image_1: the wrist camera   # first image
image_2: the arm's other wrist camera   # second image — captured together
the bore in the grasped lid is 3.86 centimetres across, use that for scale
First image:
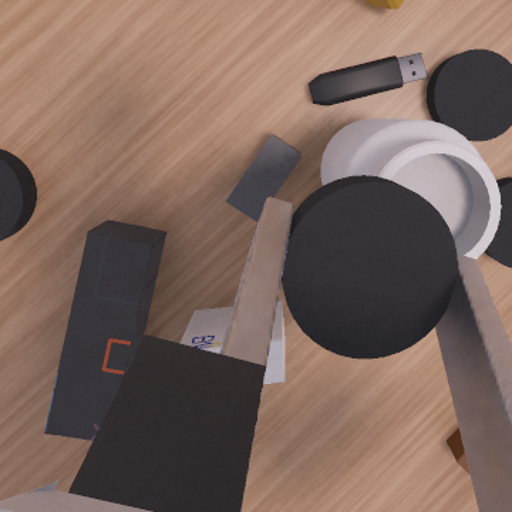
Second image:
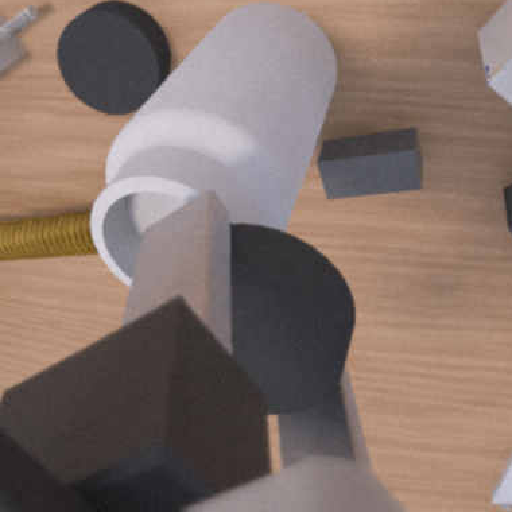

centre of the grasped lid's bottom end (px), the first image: (361,255)
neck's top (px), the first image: (436,208)
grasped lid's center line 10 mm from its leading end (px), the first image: (369,267)
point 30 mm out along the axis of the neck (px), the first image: (477,233)
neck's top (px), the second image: (163,248)
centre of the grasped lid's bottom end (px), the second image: (259,304)
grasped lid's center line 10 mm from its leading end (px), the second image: (245,335)
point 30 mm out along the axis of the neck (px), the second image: (108,342)
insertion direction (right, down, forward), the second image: [0.28, -0.53, 0.80]
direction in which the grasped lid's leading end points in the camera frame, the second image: [0.32, -0.49, 0.81]
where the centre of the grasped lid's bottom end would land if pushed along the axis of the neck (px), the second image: (266,283)
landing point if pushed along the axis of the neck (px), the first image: (357,249)
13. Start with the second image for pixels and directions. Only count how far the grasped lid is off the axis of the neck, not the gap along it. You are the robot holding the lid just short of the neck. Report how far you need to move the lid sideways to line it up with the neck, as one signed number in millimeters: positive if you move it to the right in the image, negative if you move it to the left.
-24.1 mm
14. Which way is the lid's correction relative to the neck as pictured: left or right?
Left
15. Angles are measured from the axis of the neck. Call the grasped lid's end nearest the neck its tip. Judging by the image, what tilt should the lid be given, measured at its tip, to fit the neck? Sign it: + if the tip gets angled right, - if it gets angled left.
-3°
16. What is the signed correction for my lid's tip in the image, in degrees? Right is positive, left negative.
-3°
